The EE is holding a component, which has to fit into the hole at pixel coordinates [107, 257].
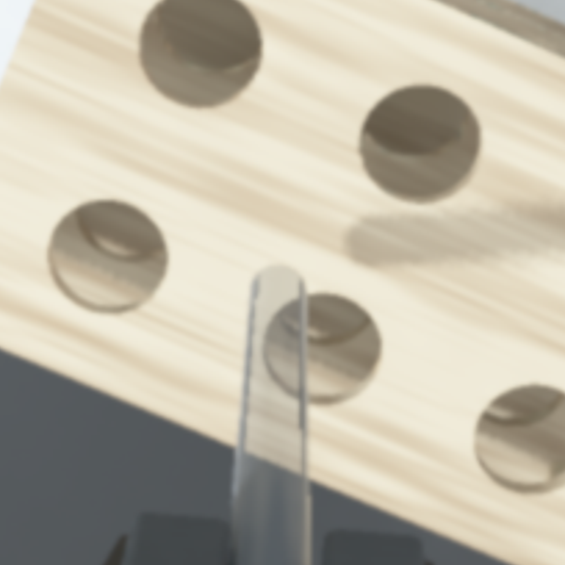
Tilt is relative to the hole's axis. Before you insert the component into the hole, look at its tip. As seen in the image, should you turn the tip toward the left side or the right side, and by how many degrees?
The right side, 2.7 degrees
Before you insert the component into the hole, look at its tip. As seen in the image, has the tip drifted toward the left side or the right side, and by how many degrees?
The left side, 2.7 degrees
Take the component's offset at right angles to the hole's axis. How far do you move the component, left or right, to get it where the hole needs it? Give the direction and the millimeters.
19.1 mm left
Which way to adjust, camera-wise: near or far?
Far.
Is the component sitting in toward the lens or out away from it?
in
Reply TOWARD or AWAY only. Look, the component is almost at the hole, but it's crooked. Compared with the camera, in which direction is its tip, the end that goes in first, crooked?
TOWARD
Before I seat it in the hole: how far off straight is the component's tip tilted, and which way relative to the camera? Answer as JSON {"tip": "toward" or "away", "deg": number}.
{"tip": "toward", "deg": 2.6}
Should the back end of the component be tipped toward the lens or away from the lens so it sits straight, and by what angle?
Toward the lens, 2.6°
